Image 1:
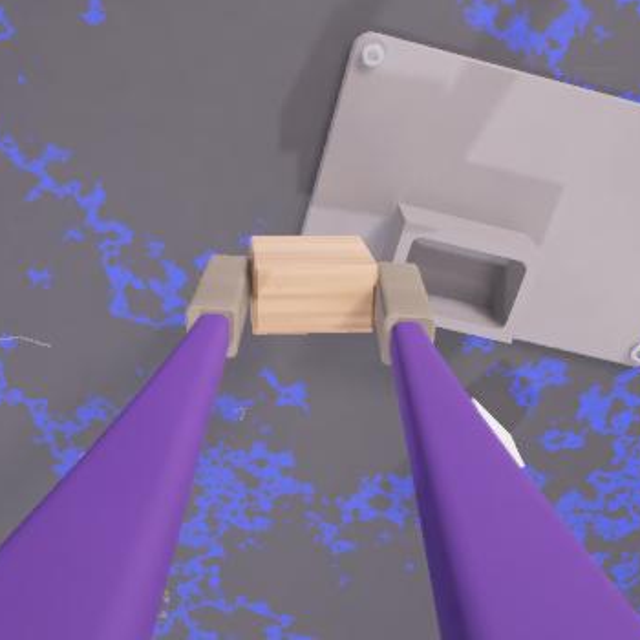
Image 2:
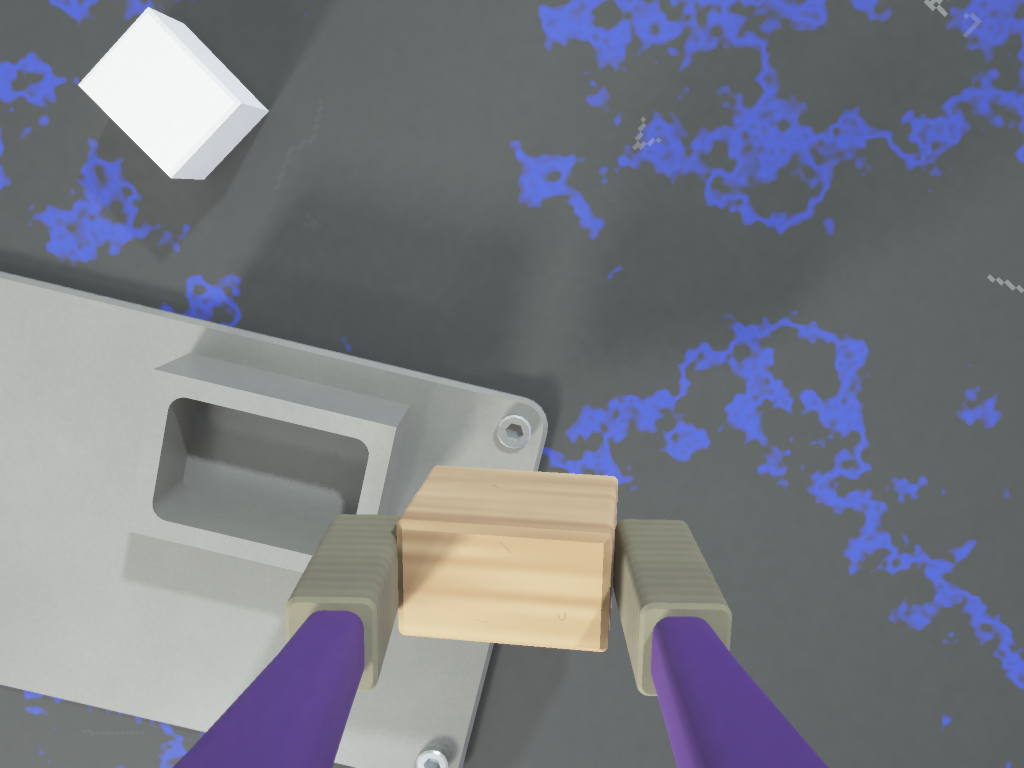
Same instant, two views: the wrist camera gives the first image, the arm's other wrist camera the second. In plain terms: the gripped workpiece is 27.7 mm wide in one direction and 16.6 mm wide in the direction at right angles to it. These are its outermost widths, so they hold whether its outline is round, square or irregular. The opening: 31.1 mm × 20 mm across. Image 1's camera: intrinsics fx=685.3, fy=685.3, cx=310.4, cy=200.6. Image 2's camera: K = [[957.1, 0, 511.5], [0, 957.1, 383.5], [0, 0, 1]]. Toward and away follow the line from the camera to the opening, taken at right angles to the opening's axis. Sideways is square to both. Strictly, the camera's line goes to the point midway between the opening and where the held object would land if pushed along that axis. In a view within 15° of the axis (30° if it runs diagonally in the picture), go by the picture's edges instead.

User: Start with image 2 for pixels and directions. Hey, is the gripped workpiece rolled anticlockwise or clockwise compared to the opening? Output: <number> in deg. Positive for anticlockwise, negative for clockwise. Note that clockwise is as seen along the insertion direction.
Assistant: +12

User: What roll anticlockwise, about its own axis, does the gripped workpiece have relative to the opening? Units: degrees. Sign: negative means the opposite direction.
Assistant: +12

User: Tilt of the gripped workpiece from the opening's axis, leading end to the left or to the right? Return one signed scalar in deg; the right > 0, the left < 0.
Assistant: +4

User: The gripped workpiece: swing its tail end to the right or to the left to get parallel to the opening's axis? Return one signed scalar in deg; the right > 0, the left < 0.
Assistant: +4

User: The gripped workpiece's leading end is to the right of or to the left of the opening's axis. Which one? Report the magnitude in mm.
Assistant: right, 38.6 mm

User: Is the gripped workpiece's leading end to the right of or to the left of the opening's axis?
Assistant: right

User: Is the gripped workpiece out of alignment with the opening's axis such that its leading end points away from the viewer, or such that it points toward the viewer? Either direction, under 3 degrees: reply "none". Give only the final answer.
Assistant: toward

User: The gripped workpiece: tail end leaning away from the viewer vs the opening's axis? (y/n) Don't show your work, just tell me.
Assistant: yes

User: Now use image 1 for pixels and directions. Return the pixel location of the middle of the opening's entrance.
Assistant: (459, 284)

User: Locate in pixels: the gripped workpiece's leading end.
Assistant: (304, 266)

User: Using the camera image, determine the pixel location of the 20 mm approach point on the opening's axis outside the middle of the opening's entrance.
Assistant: (478, 320)

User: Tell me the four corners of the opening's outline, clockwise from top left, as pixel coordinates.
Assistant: (414, 235), (529, 263), (503, 330), (391, 304)

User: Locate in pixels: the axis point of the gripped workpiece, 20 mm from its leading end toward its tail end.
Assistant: (314, 295)

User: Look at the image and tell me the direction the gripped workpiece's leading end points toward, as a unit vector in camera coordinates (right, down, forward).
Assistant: [-0.12, -0.25, 0.96]

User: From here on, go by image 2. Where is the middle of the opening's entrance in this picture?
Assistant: (259, 480)

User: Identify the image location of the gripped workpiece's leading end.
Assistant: (523, 520)

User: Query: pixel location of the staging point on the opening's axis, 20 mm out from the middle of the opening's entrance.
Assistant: (215, 524)

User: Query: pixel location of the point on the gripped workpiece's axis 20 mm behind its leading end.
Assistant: (504, 579)

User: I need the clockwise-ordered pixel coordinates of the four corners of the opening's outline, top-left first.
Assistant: (170, 394), (371, 442), (345, 563), (149, 517)

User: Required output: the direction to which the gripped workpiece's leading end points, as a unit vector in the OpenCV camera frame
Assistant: [0.14, -0.25, 0.96]

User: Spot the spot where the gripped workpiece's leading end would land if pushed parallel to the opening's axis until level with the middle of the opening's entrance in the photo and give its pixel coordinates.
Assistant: (524, 516)

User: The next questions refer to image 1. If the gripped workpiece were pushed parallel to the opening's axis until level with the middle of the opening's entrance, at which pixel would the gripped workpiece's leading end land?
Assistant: (304, 262)

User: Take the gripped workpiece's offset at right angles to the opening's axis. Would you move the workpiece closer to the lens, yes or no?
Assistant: No

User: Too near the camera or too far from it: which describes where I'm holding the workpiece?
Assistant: Too near the camera.
